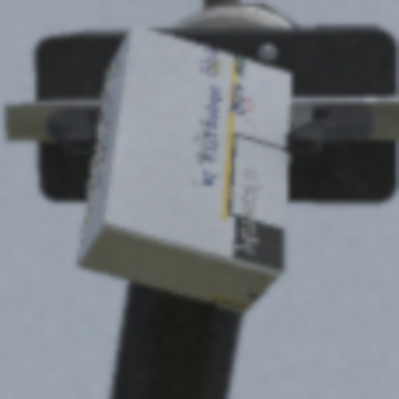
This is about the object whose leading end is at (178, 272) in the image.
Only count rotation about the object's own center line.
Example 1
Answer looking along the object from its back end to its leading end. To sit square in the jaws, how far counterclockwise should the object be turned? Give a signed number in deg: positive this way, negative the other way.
-27
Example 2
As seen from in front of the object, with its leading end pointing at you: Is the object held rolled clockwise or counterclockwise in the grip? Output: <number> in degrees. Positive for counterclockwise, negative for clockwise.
-27
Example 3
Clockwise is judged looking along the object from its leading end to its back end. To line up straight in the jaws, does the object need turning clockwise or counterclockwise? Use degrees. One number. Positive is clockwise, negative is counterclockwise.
-27
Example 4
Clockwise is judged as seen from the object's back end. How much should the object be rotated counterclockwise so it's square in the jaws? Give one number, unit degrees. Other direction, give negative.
-27
